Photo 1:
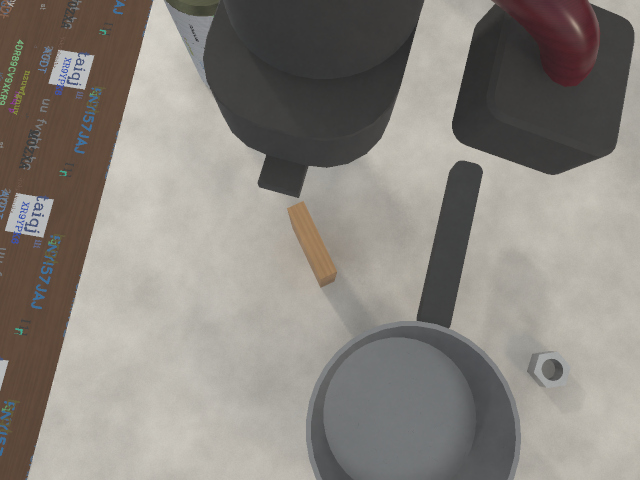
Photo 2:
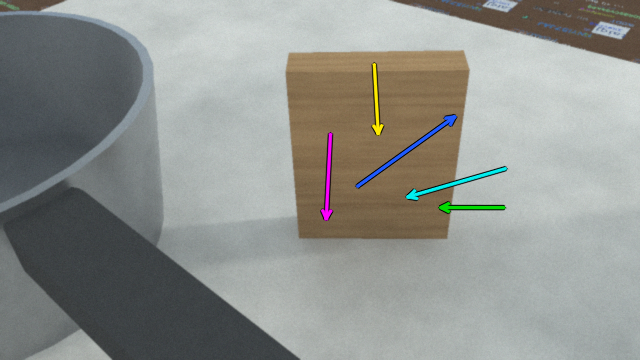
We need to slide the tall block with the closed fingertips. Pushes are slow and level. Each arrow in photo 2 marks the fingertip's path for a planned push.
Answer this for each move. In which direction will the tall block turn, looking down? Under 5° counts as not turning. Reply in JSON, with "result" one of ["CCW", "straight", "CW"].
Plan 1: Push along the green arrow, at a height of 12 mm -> {"result": "straight"}
